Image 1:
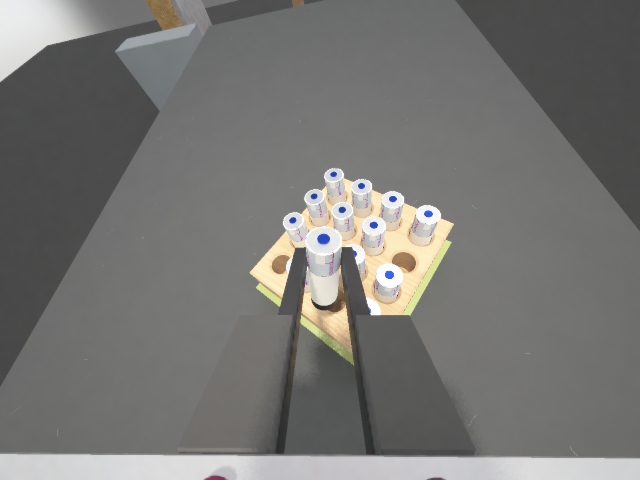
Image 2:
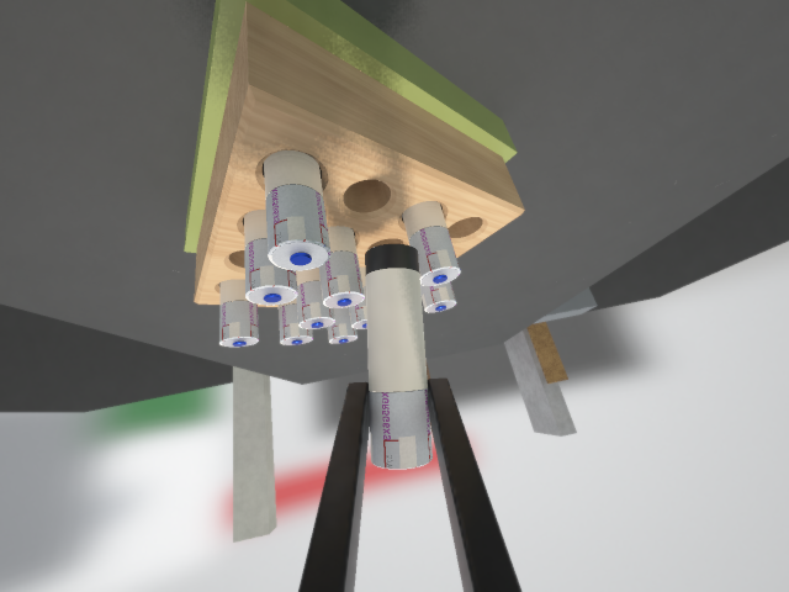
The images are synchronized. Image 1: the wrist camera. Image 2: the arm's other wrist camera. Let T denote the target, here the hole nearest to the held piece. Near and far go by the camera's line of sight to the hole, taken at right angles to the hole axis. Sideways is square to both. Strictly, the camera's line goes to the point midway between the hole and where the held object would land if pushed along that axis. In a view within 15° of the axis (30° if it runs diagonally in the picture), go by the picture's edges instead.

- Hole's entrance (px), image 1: (334,299)
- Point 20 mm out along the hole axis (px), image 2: (376,243)
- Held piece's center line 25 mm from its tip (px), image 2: (395,325)
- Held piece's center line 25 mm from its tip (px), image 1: (323,280)
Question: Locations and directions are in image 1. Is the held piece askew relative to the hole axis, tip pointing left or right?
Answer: Left
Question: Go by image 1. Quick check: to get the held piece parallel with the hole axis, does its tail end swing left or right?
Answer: Left
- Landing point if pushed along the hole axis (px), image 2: (376,185)
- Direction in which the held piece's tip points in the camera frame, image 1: [0.02, 0.63, 0.78]
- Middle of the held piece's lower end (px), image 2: (391,253)
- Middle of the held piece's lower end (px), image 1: (324,298)
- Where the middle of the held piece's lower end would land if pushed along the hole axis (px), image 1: (329,309)
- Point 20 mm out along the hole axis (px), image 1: (331,291)
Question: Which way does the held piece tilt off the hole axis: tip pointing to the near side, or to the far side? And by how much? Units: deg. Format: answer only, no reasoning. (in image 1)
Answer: Near side, 4.7°
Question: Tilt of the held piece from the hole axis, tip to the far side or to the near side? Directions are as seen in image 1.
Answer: Near side
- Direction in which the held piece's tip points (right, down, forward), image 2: [-0.05, -0.97, 0.22]
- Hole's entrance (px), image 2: (368,201)
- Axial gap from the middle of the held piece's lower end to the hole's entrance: 29.6 mm
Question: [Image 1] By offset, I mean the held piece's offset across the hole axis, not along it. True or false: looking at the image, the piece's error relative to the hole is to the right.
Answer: False
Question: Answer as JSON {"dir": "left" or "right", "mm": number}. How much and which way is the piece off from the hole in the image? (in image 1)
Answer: {"dir": "left", "mm": 6.7}
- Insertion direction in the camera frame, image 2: [-0.19, -0.91, 0.36]
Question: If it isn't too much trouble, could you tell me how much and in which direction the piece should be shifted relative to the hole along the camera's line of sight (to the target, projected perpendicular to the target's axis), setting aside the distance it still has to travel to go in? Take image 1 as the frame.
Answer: 5.7 mm away from the camera
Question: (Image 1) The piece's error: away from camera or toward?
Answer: Toward the camera.
